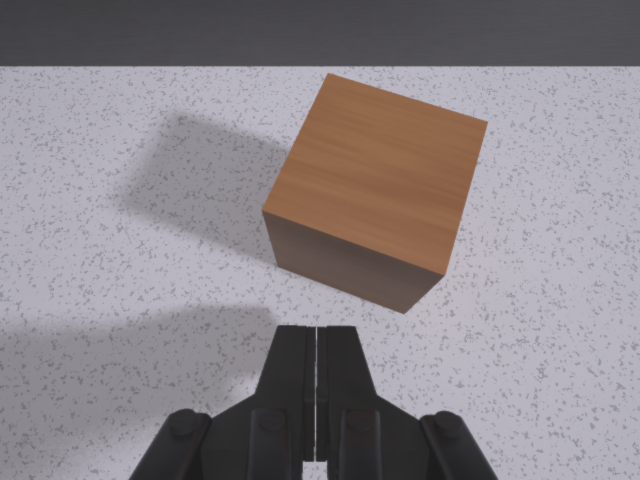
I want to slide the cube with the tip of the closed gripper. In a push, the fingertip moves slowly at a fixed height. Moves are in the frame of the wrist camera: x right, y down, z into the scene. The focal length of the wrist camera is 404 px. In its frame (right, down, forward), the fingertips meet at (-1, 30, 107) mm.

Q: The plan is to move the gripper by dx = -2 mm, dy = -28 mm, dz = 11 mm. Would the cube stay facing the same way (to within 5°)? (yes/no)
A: no
